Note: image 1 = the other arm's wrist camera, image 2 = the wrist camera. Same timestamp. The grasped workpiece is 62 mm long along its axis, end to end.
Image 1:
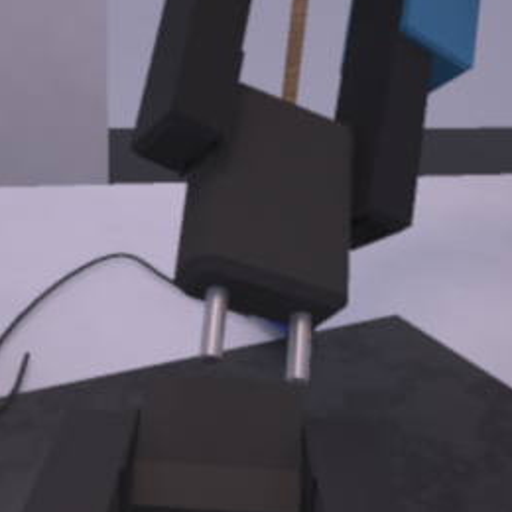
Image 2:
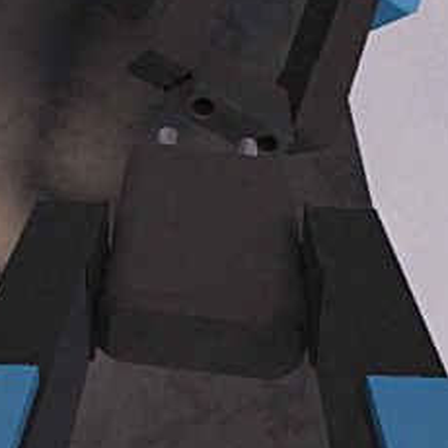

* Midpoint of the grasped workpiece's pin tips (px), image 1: (254, 372)
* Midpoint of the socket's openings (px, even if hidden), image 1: (224, 388)
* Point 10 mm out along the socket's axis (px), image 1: (227, 340)
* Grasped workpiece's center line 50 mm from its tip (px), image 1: (272, 163)
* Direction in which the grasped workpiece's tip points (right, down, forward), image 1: [-0.10, 0.92, -0.39]
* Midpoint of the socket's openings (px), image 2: (235, 126)
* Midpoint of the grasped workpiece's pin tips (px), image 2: (207, 139)
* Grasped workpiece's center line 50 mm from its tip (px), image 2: (203, 290)
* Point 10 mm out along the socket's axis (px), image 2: (236, 151)
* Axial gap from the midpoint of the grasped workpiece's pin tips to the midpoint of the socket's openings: 5.2 mm
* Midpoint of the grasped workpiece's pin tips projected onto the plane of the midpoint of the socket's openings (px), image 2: (207, 127)
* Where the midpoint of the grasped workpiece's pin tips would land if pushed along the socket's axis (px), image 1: (253, 397)
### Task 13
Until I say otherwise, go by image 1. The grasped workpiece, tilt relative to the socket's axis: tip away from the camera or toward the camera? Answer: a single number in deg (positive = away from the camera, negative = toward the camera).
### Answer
+2
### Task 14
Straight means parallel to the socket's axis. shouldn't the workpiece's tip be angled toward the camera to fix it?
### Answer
yes
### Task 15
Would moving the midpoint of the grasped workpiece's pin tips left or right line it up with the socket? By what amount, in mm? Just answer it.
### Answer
Left, 5.6 mm
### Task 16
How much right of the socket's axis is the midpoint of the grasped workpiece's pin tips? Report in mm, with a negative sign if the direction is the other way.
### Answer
+5.6
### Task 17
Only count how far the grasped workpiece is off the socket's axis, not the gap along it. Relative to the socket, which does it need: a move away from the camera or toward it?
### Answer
toward
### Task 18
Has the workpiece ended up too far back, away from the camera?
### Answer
Yes
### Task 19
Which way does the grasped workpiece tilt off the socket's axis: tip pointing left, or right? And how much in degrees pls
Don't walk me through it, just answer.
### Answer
Left, 1°
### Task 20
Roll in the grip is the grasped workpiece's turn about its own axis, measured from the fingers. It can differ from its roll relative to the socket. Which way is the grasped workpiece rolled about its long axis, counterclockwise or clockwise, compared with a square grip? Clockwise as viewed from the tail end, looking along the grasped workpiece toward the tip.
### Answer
Clockwise
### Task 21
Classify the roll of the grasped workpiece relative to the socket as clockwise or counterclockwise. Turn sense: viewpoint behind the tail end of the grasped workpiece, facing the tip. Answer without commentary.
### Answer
Counterclockwise
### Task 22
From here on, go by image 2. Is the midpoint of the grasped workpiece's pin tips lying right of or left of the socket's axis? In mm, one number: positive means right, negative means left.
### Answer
-6.7
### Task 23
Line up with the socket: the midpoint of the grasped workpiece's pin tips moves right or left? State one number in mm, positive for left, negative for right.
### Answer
-6.7
